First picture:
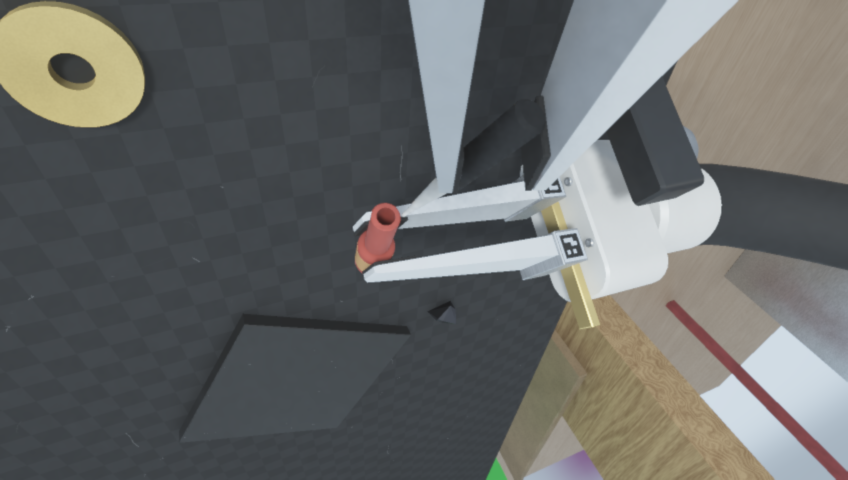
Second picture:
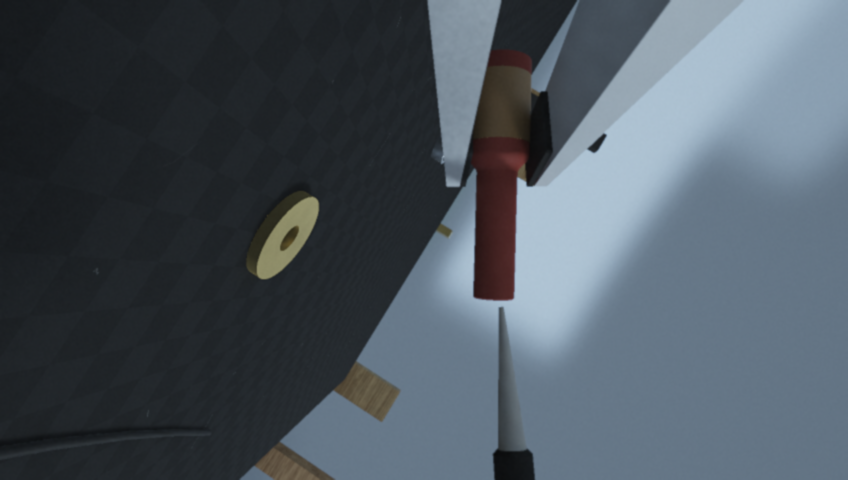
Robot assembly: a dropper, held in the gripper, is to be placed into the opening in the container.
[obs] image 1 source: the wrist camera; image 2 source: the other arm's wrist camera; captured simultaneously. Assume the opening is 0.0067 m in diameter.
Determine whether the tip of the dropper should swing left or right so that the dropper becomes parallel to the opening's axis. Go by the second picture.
Right
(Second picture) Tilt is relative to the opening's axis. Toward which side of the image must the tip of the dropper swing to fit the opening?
Right
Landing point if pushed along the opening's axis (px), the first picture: (402, 216)
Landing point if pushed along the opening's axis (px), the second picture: (501, 301)
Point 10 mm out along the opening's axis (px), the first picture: (389, 206)
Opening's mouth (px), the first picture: (385, 216)
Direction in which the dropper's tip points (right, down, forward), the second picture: [-0.03, -0.95, 0.30]
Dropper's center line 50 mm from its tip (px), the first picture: (484, 151)
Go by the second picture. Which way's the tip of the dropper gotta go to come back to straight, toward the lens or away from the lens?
Toward
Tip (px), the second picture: (501, 307)
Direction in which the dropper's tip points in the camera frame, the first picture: [-0.46, 0.29, 0.84]
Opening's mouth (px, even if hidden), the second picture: (493, 298)
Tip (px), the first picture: (403, 214)
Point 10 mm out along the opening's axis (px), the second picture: (492, 338)
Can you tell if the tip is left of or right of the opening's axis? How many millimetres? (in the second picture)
Right, 2.0 mm
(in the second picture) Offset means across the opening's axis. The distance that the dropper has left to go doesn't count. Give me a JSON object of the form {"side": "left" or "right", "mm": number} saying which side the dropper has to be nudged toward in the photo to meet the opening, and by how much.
{"side": "left", "mm": 2.0}
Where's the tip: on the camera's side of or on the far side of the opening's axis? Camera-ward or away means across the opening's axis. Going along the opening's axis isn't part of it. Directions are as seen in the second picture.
Camera's side
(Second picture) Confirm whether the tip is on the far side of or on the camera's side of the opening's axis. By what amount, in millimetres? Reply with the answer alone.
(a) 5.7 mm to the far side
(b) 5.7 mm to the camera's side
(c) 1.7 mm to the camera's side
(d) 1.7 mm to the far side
b
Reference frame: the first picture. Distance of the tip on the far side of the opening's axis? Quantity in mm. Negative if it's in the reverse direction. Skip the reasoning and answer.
2.4
